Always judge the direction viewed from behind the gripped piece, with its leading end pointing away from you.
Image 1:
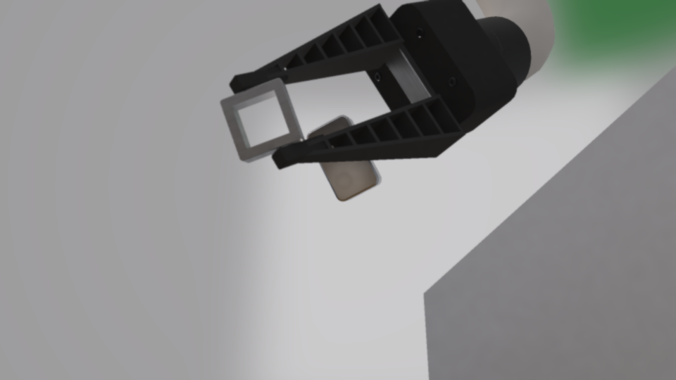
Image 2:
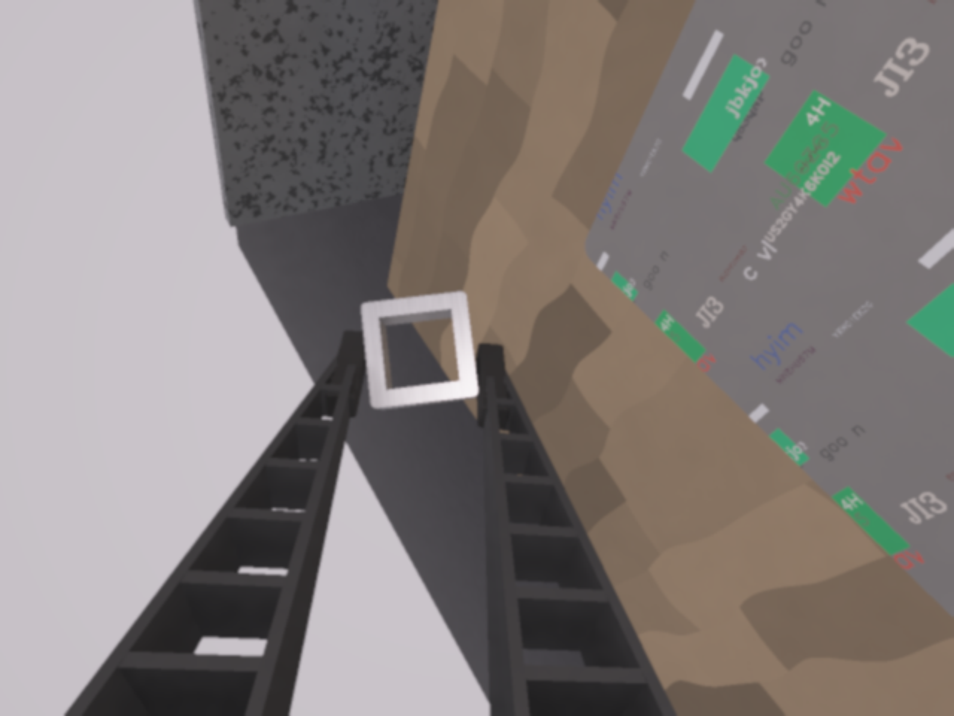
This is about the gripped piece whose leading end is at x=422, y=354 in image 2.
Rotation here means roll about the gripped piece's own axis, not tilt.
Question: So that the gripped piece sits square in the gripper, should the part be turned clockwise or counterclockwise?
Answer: Clockwise
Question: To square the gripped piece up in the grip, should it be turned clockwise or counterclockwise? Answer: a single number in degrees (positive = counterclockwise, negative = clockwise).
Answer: -11
